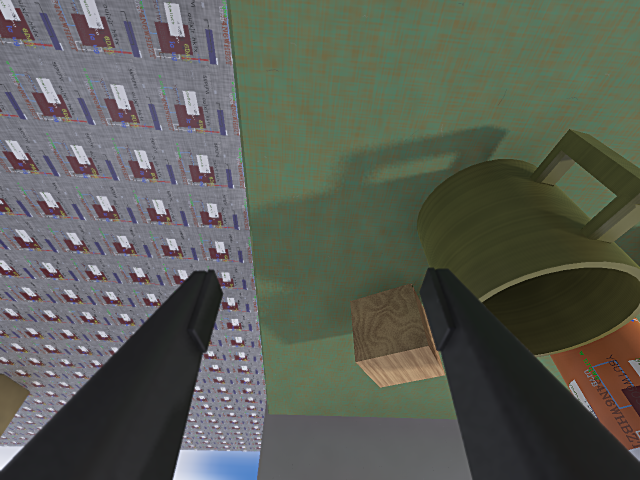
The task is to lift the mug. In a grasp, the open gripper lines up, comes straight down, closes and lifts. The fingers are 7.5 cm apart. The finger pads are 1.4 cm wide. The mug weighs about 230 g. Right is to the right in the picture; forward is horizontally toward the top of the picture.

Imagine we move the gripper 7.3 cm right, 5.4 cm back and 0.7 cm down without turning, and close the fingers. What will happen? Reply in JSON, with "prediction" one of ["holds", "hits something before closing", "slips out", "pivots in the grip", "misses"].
{"prediction": "misses"}

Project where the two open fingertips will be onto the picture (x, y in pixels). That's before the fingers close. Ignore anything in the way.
(389, 337) and (538, 336)

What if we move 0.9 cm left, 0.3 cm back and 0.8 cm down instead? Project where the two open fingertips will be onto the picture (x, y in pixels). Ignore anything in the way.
(204, 269) and (394, 267)

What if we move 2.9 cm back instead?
(234, 322) and (407, 321)
